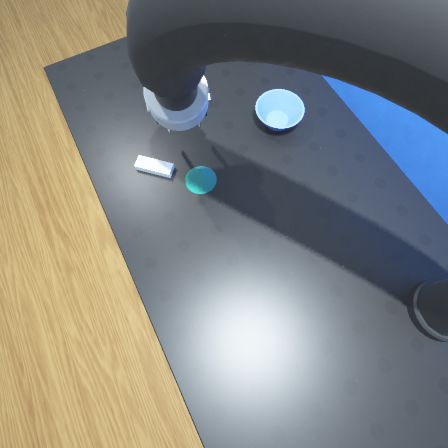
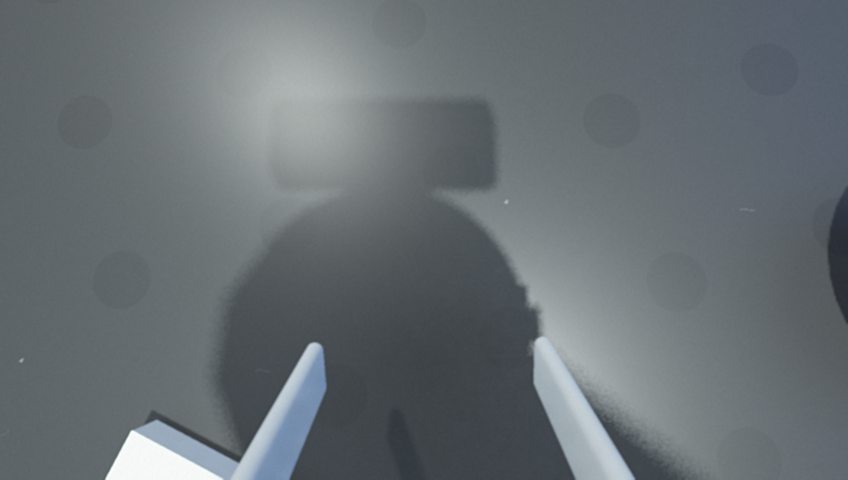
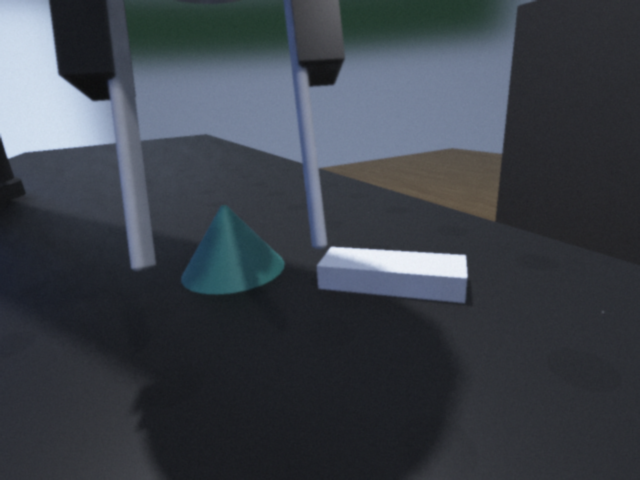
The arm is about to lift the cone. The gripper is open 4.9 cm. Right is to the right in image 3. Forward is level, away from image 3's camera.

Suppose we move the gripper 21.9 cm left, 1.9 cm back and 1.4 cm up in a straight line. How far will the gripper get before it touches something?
All the way
